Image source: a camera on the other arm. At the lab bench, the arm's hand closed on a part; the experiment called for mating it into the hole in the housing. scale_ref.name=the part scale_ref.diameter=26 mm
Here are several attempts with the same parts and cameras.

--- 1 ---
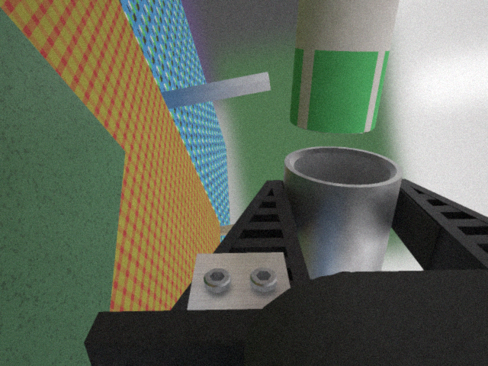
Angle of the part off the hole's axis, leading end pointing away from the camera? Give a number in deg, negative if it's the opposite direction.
1

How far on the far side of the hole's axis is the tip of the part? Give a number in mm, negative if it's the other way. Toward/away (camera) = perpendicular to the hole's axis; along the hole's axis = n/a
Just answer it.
12.2

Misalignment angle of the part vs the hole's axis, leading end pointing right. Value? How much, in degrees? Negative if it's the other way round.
-1

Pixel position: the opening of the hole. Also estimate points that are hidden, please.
(341, 163)

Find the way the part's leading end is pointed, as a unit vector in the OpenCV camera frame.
[-0.02, 0.90, 0.43]

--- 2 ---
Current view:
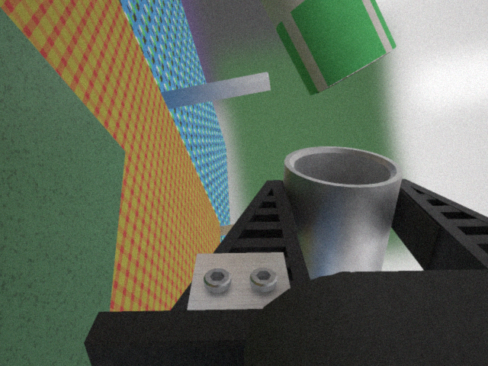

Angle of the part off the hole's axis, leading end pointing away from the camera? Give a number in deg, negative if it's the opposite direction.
-2

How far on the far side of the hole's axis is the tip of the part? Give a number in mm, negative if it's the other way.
11.5

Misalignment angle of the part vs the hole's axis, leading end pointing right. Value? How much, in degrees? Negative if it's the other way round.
33

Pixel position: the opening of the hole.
(341, 163)

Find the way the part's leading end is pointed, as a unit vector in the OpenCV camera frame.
[0.50, 0.85, 0.17]

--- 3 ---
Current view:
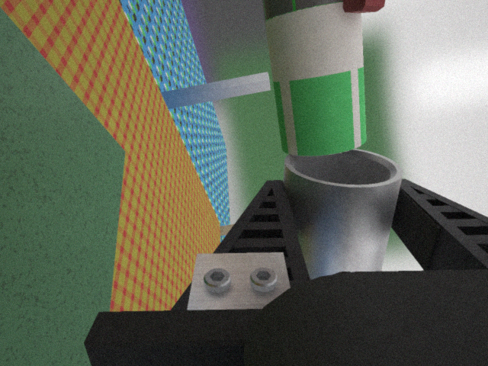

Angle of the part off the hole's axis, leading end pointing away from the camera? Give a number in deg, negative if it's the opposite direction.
-1

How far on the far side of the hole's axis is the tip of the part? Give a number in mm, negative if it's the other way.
9.9

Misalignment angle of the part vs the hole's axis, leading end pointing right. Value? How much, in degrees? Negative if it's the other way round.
10

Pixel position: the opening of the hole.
(341, 163)

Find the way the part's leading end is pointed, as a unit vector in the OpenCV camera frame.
[0.17, 0.92, 0.34]

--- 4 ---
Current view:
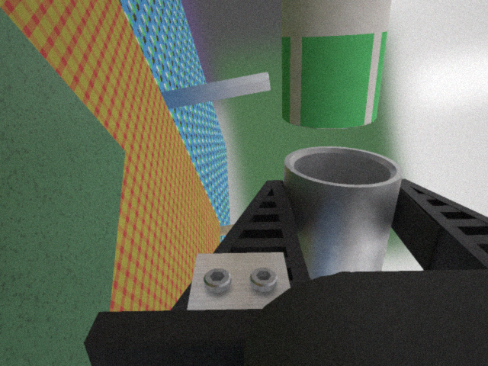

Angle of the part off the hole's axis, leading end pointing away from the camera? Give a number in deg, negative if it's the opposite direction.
3

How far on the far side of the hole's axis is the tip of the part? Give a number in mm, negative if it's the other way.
3.4

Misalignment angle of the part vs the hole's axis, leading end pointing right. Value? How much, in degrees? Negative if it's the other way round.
3

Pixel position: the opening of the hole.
(341, 163)

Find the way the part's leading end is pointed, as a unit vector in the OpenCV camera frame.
[0.06, 0.89, 0.44]

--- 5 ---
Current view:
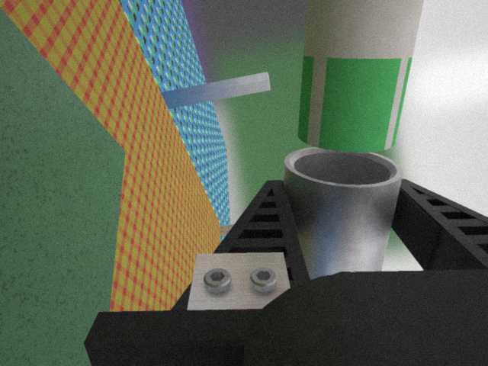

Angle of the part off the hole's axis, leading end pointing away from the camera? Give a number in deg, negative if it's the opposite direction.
0

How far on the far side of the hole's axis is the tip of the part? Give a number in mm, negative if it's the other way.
0.0

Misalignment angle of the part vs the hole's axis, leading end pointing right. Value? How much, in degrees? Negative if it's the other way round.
0

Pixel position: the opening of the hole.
(341, 163)

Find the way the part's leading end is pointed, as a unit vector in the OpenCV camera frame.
[0.00, 0.91, 0.41]

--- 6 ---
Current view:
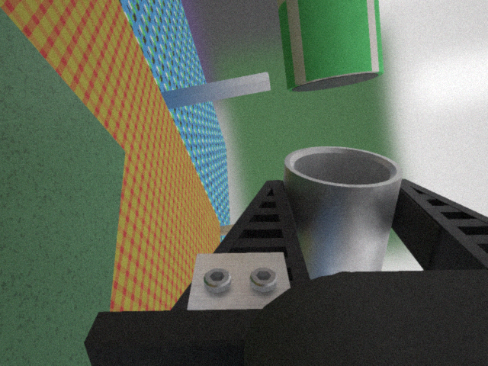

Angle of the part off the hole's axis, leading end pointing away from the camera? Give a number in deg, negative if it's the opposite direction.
-13

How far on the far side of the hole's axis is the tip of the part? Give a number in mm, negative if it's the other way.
5.7

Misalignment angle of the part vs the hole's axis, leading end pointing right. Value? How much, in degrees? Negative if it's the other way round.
12

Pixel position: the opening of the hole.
(341, 163)

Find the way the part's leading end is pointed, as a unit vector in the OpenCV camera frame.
[0.14, 0.98, 0.15]

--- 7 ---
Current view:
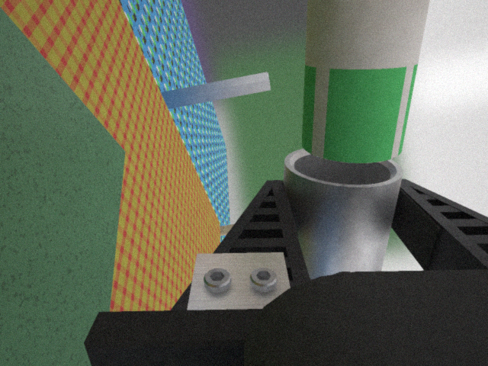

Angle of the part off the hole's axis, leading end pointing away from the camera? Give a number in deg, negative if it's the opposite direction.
2

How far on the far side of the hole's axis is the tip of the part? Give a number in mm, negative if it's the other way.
-2.1

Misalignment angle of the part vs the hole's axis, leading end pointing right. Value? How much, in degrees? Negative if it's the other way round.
2

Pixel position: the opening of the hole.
(341, 163)

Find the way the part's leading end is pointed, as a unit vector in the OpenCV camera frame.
[0.04, 0.90, 0.44]

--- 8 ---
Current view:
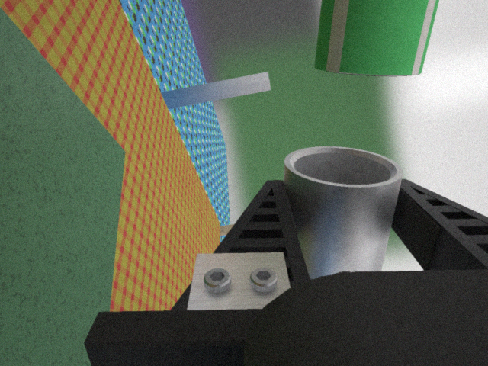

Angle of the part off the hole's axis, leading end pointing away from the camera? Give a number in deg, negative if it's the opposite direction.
0

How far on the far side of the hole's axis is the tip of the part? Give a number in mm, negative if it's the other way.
1.6

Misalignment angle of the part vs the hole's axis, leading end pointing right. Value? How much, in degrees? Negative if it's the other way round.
-1

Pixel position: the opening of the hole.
(341, 163)

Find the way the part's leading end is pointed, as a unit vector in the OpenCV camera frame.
[-0.02, 0.91, 0.42]
